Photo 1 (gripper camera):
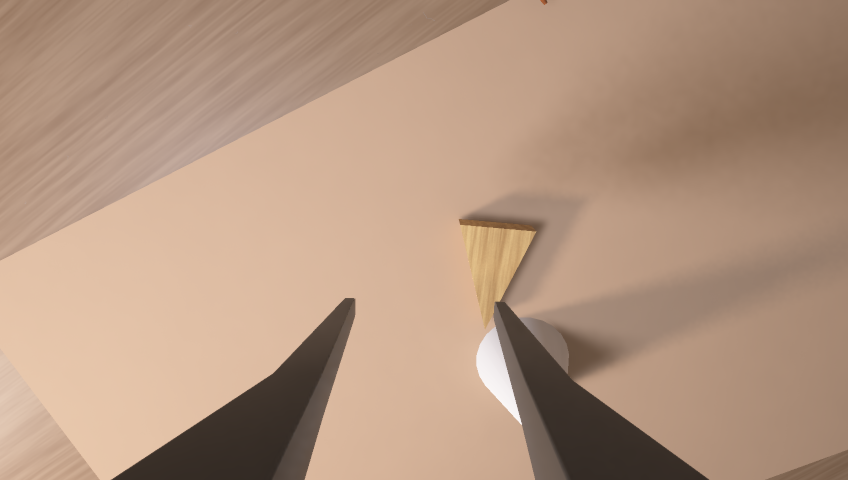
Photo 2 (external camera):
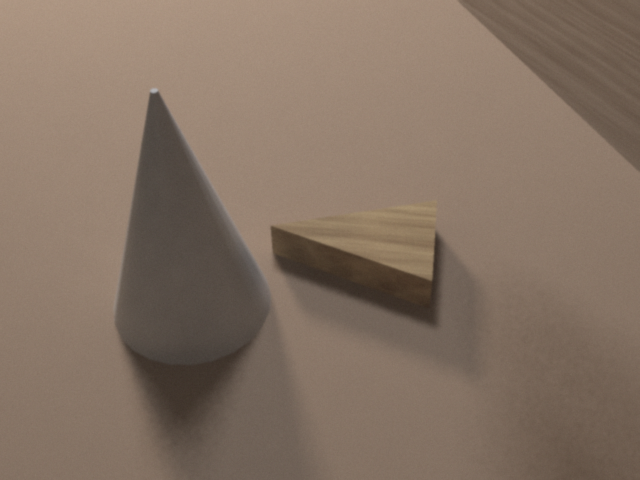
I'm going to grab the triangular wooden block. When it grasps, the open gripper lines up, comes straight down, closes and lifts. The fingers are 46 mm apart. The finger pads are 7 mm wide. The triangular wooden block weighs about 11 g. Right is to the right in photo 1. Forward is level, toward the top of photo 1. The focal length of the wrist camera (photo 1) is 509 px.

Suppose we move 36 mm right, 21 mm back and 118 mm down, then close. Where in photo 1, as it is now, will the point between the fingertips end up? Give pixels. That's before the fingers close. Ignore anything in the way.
(489, 261)

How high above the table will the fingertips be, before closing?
5 mm

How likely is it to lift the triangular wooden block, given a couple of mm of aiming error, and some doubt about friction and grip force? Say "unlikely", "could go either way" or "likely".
likely

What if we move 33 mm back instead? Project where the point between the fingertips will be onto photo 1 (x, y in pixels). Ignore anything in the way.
(424, 395)
